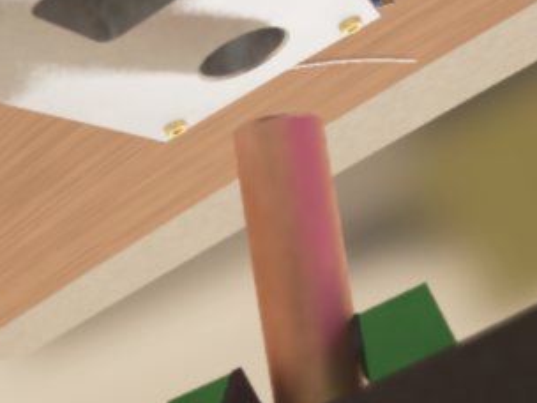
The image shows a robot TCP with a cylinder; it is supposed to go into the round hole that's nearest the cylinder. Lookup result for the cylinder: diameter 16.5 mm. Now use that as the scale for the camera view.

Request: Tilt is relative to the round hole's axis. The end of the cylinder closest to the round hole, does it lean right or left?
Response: It leans right.
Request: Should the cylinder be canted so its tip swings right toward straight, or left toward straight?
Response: Left
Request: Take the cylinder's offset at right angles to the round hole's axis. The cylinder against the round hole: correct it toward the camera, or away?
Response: toward the camera
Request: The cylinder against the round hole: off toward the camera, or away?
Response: away
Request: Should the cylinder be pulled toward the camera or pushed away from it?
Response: pulled
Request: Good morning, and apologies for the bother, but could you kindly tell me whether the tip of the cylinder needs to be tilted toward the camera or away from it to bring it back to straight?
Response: Away
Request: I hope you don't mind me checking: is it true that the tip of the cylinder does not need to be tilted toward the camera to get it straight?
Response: Yes
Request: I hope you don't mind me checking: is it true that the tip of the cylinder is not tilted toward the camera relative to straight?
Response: No
